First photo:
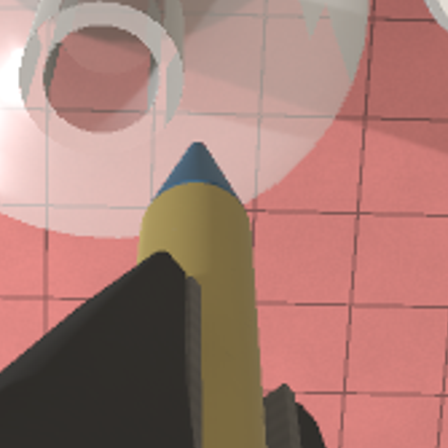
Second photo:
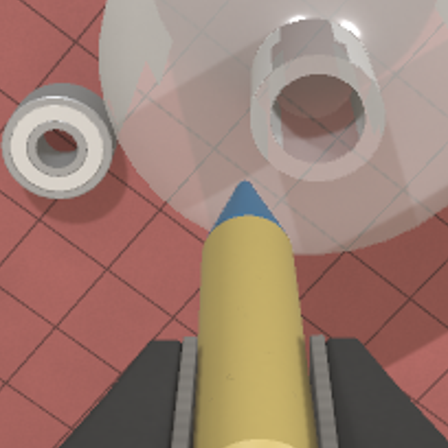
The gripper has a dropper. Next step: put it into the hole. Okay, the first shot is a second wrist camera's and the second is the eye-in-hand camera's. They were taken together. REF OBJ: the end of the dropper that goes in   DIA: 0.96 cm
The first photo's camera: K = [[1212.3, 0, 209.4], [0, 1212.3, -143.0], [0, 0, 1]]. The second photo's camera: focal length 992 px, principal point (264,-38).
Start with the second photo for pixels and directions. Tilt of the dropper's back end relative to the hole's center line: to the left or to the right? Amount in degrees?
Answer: Right, 2°
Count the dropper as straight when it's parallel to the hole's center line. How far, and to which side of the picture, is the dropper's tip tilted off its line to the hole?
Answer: 2° to the left
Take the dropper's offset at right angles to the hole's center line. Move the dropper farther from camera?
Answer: No
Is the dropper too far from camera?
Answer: Yes
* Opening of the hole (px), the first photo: (101,79)
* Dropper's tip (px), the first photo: (197,150)
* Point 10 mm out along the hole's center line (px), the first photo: (94,120)
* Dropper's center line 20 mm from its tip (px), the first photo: (195,252)
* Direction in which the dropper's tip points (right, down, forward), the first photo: [0.00, -0.21, 0.98]
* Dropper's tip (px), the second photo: (244,187)
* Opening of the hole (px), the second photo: (317,119)
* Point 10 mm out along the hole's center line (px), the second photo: (322,150)
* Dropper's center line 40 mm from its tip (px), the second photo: (253,396)
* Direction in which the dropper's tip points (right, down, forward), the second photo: [-0.04, -0.23, 0.97]
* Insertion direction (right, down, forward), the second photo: [0.00, -0.23, 0.97]
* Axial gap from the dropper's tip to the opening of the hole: 8.6 mm
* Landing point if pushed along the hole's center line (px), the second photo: (245,159)
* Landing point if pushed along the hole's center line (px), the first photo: (196,113)
